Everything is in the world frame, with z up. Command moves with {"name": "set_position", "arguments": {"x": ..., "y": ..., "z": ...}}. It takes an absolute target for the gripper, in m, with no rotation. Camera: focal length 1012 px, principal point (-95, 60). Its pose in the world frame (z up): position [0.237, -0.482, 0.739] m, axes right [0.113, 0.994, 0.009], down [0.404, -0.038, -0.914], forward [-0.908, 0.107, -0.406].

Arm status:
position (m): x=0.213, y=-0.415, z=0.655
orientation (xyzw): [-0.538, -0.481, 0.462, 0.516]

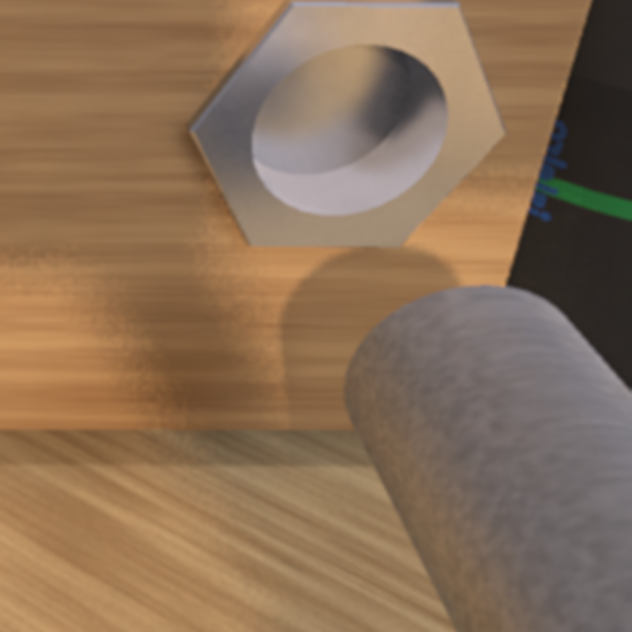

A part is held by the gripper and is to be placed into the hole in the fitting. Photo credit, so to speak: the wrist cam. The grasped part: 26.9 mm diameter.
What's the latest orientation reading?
[-0.538, -0.481, 0.462, 0.516]
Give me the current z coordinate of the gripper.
0.655
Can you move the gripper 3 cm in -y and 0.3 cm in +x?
{"name": "set_position", "arguments": {"x": 0.216, "y": -0.445, "z": 0.655}}
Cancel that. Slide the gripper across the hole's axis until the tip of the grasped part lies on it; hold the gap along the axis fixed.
{"name": "set_position", "arguments": {"x": 0.213, "y": -0.418, "z": 0.671}}
